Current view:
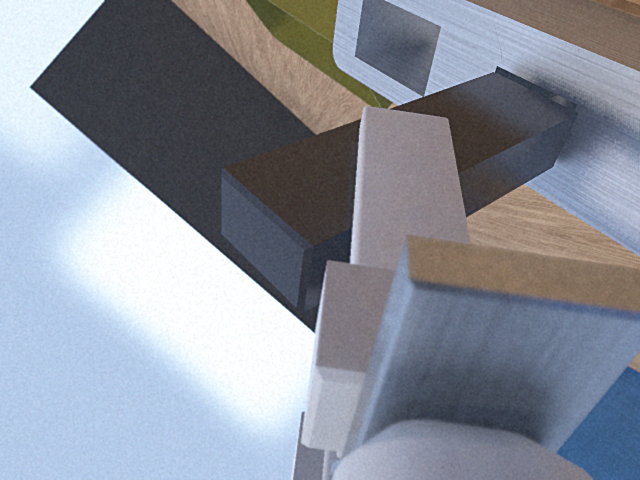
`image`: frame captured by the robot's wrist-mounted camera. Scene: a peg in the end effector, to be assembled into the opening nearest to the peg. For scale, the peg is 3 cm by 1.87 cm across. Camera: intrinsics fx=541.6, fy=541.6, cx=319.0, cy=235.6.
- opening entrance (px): (524, 112)
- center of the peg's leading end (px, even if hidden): (525, 118)
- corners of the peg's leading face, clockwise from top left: (497, 75), (575, 114), (553, 161), (481, 121)
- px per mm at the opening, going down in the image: 3.1
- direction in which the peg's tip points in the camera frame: [0.75, -0.37, 0.55]
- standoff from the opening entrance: 2.5 mm
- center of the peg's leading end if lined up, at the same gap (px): (519, 113)
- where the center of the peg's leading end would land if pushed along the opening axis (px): (529, 116)

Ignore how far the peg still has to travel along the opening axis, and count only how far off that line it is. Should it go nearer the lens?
No

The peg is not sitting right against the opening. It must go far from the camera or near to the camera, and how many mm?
Far from the camera, by 1.5 mm.

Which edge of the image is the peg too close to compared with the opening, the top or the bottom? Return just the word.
bottom

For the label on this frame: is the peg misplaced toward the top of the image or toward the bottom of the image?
Bottom

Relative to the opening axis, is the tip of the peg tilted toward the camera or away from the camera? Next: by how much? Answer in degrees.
away, 3°

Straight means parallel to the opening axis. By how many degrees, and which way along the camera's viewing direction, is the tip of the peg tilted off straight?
3° away from the camera
